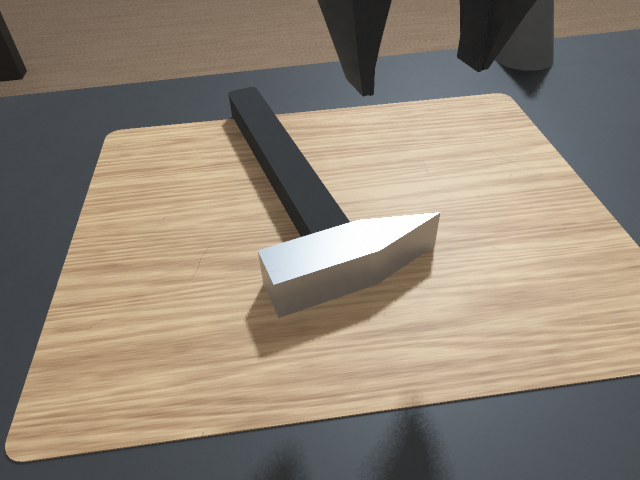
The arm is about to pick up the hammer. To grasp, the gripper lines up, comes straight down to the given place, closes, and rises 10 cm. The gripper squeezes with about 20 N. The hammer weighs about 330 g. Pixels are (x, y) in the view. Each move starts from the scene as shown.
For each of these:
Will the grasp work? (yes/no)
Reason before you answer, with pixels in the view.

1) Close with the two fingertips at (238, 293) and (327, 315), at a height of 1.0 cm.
Way in: clear.
The fingers overlap it by 1.3 cm from their tips.
They meet a corner or a slope.
That's too steep for friction to hold.
Answer: no

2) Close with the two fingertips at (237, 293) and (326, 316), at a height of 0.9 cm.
Way in: clear.
The fingers overlap it by 1.4 cm from their tips.
They meet a corner or a slope.
That's too steep for friction to hold.
Answer: no

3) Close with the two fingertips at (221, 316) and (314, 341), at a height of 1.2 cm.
Way in: clear.
Between the pads: nothing. They close 0.8 cm to the side of it.
Answer: no

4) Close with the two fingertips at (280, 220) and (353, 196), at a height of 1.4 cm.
Way in: clear.
The fingers overlap it by 0.3 cm from their tips.
Width at the pads: 2.1 cm
Once gripped, the pads press on it head-on.
Weight: about 330 g
Center of mass: (331, 247), 2.8 cm horizontally from the middle of where it's gripped
The pads can hold that.
Answer: yes

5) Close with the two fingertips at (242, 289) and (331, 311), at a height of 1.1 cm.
Way in: clear.
The fingers overlap it by 1.2 cm from their tips.
They meet a corner or a slope.
That's too steep for friction to hold.
Answer: no
